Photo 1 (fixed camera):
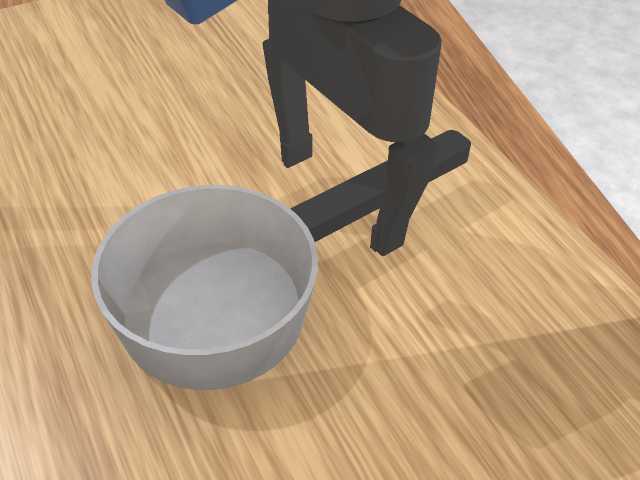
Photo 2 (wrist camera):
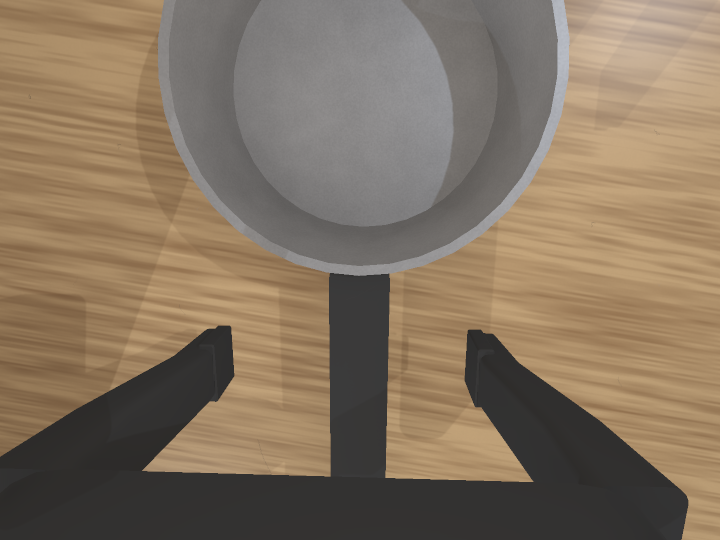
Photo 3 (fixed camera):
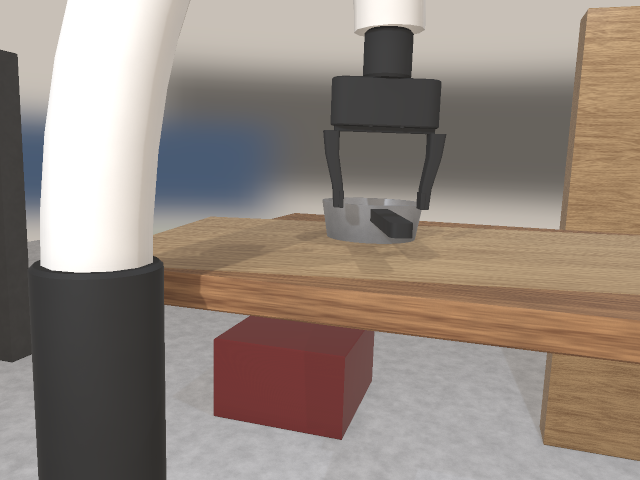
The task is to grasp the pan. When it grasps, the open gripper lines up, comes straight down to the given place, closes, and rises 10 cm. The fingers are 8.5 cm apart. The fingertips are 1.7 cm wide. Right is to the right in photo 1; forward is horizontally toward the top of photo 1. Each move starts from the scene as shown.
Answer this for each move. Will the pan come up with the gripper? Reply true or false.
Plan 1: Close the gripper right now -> false
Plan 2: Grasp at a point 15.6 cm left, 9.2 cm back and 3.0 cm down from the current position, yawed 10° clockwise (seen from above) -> false
